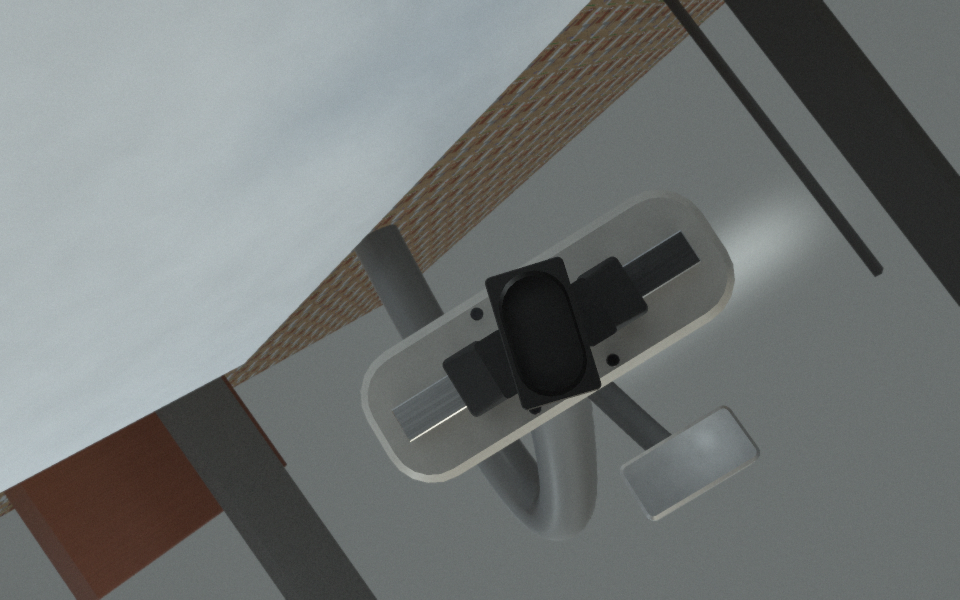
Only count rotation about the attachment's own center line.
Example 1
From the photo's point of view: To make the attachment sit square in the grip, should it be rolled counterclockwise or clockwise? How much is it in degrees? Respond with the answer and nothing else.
15 degrees counterclockwise

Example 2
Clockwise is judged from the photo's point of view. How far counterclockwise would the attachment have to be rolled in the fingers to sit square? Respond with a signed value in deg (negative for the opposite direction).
15

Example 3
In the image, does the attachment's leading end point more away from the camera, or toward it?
toward

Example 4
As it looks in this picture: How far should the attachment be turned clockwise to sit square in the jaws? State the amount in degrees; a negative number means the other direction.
-15
